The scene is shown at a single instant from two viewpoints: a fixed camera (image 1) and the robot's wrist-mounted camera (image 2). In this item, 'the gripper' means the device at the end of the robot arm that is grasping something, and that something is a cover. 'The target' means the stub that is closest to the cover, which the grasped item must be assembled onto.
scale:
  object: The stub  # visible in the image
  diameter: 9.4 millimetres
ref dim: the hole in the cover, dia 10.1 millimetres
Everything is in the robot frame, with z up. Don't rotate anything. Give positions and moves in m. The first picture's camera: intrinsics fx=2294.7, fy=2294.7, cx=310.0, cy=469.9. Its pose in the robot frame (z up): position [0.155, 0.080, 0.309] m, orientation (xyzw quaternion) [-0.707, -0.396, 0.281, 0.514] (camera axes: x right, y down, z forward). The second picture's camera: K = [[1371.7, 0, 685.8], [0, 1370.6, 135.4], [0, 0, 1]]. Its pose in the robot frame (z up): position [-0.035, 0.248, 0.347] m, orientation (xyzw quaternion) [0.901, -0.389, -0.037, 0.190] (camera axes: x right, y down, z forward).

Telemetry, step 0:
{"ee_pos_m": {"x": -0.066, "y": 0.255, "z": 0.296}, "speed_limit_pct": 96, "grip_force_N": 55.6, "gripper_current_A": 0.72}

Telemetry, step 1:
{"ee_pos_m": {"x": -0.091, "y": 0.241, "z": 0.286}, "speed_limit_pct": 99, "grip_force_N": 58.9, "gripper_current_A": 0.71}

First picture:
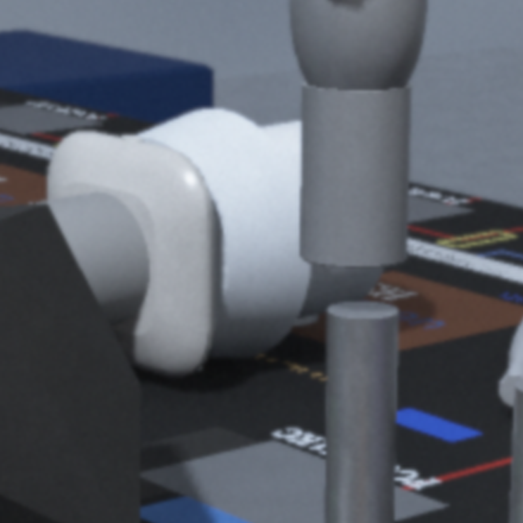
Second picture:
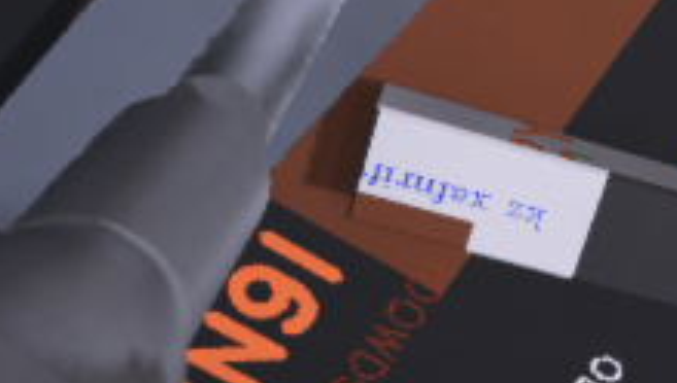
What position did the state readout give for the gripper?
{"x": -0.091, "y": 0.241, "z": 0.286}

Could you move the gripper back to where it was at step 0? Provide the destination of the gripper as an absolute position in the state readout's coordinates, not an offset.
{"x": -0.066, "y": 0.255, "z": 0.296}

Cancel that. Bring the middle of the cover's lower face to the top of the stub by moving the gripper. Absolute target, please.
{"x": -0.089, "y": 0.241, "z": 0.279}

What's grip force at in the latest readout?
58.9 N
